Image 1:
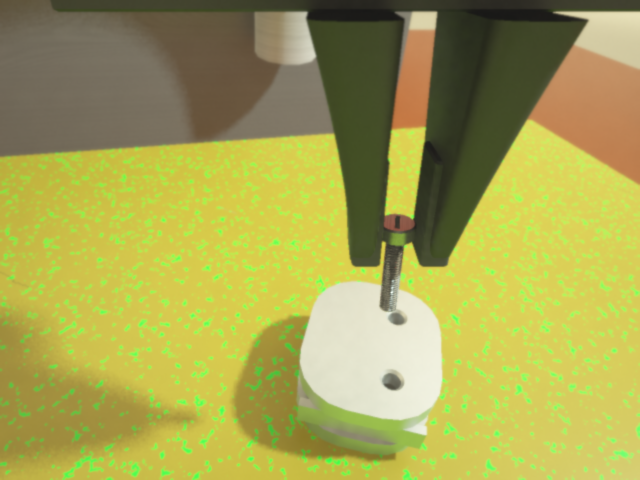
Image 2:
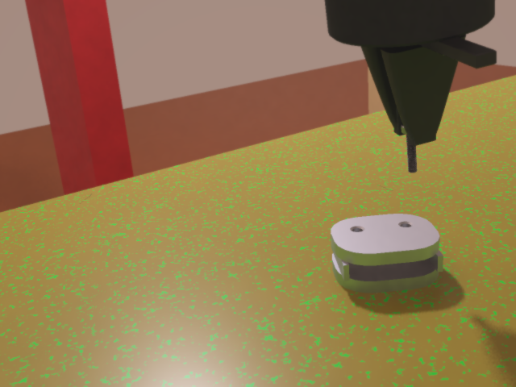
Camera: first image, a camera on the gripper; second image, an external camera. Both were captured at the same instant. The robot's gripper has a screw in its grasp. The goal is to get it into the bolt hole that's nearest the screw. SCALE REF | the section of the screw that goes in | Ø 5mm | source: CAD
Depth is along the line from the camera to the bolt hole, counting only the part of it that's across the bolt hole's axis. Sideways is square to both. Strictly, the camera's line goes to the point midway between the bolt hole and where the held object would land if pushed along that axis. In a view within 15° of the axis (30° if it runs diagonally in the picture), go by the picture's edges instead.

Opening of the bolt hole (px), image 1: (392, 379)
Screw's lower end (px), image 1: (387, 306)
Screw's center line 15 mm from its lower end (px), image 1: (392, 264)
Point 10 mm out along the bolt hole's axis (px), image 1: (397, 362)
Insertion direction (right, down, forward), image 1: [-0.08, 0.78, 0.63]
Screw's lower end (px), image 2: (412, 171)
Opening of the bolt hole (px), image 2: (405, 224)
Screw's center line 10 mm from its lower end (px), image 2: (411, 154)
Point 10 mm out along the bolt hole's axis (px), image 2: (405, 208)
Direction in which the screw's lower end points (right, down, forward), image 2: [0.16, 0.88, 0.45]
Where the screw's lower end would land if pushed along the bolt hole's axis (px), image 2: (411, 229)
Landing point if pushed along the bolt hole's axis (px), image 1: (368, 377)
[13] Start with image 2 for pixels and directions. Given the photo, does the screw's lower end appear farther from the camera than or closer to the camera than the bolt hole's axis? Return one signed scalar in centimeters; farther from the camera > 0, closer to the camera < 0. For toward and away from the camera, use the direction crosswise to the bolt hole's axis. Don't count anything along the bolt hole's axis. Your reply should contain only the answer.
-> -0.7
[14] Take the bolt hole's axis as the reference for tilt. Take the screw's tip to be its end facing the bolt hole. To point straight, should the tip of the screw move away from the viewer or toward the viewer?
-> toward
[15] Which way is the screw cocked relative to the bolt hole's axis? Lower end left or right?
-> Right
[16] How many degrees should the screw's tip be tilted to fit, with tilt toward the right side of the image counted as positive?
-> -3°
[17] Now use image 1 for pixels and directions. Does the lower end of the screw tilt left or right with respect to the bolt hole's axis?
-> Right
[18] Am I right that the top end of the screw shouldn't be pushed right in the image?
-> No
